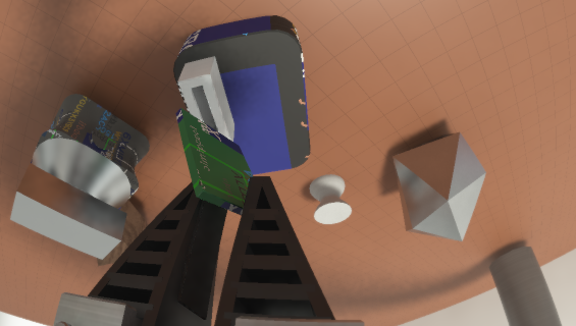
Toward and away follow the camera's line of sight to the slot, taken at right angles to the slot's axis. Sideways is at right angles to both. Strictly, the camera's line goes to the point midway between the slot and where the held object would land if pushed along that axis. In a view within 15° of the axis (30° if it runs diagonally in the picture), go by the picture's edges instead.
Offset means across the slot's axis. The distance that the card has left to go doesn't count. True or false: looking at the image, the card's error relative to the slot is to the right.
True

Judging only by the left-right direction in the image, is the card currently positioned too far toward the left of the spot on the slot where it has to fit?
No

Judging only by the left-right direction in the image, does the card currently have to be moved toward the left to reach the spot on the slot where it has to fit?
Yes

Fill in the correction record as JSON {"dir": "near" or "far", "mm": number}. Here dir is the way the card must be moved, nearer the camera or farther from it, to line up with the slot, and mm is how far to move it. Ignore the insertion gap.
{"dir": "far", "mm": 11}

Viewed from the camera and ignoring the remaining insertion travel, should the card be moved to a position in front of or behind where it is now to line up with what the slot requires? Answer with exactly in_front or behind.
behind

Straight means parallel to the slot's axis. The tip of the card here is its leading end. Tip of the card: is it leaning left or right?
Left.

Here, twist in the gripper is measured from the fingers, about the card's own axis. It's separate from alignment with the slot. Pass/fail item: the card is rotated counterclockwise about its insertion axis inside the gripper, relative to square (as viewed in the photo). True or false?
True

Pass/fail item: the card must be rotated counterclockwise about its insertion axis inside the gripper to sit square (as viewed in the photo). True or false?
False

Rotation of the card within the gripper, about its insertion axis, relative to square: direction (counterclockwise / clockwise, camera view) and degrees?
counterclockwise, 29°

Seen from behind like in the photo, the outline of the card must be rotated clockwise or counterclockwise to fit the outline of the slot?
clockwise
